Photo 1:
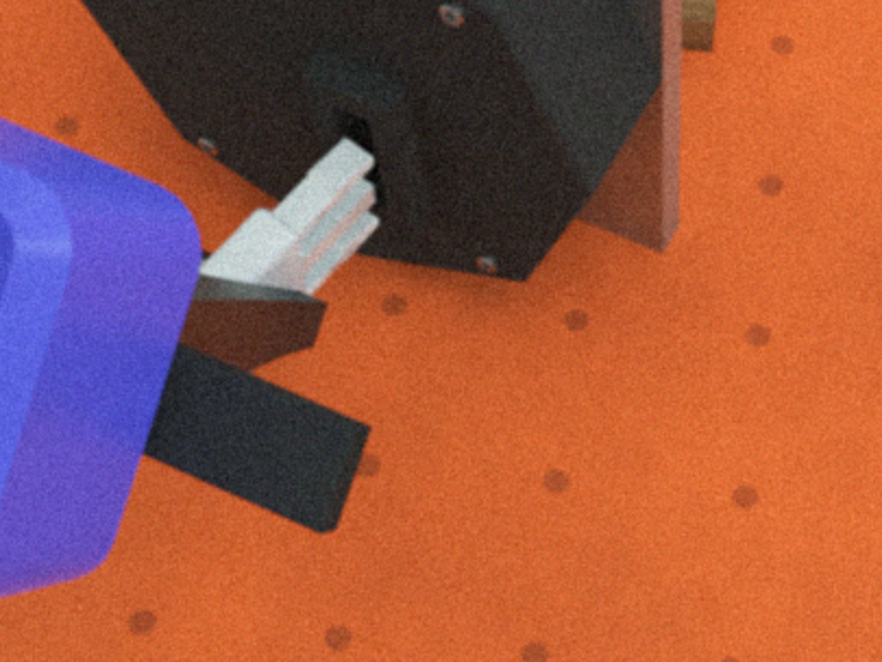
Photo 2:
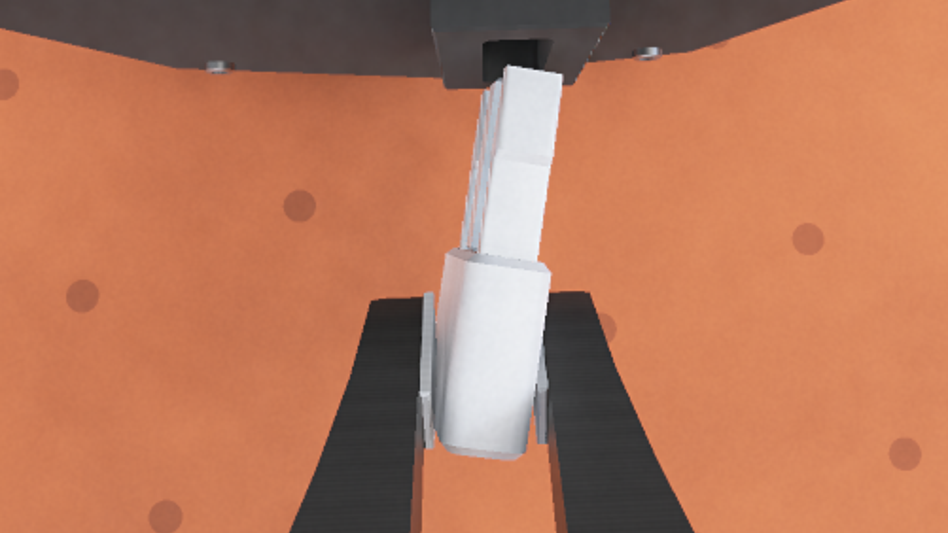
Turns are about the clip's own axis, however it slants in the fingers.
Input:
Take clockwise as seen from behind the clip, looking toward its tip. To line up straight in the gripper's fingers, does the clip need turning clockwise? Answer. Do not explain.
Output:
no

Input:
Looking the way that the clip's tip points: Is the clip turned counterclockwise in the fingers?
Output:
no

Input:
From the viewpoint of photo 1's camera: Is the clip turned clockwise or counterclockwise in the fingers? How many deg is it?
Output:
7° clockwise
